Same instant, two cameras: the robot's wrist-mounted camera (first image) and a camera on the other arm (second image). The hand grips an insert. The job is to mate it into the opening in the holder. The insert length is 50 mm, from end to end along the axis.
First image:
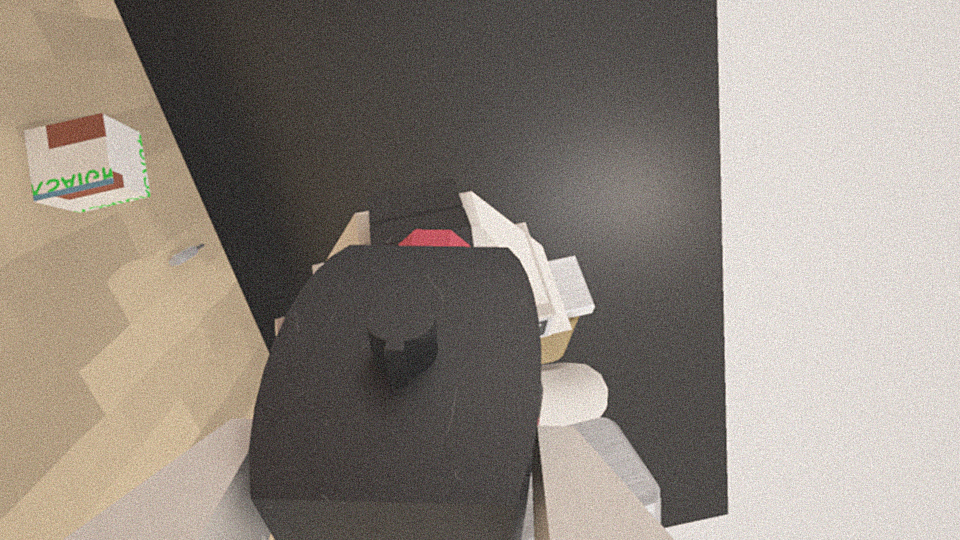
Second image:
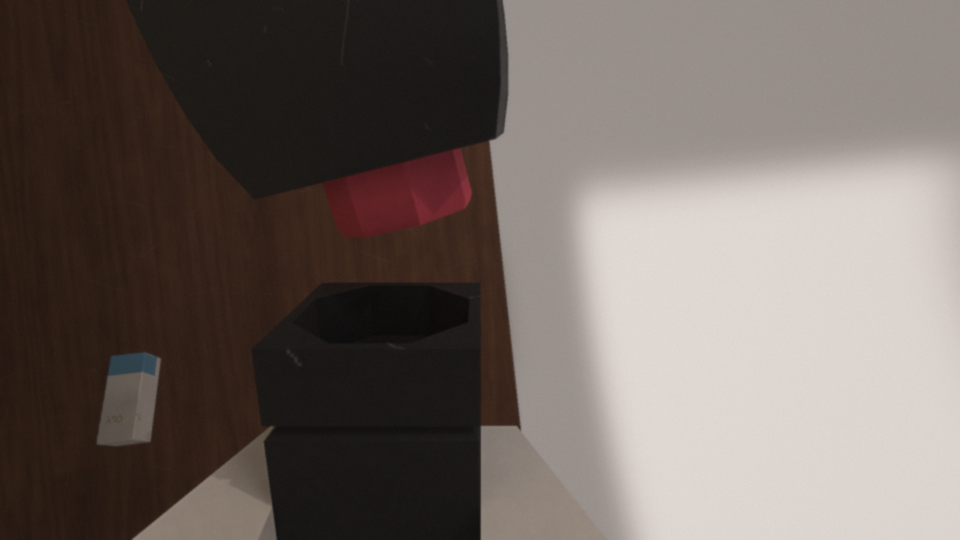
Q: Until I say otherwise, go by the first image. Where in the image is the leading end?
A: (435, 262)

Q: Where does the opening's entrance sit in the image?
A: (429, 275)

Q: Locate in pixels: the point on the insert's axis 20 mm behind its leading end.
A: (423, 341)

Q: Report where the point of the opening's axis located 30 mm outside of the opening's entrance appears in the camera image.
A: (453, 383)

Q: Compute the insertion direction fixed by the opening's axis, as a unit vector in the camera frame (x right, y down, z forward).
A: [-0.21, -0.58, 0.79]

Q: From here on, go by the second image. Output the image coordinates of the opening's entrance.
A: (386, 309)

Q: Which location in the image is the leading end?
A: (408, 217)

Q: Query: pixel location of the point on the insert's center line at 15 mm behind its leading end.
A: (372, 91)

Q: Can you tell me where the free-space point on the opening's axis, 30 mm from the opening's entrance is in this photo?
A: (370, 6)

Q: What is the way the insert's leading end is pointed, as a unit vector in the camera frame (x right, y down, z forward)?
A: [0.24, 0.93, 0.27]

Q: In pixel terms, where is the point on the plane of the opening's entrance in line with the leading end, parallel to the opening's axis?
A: (411, 284)

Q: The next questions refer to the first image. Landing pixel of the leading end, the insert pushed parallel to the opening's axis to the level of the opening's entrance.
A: (429, 238)

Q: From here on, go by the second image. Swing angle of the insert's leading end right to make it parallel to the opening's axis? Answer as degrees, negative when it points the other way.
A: -14

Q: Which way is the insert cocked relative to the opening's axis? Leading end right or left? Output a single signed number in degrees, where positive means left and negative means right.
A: -14

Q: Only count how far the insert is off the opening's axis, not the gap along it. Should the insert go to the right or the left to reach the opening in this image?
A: The left

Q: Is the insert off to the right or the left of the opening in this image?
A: The right

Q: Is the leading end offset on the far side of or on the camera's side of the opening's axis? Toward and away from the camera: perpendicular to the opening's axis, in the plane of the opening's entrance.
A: Far side

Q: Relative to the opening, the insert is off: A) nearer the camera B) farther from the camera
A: B
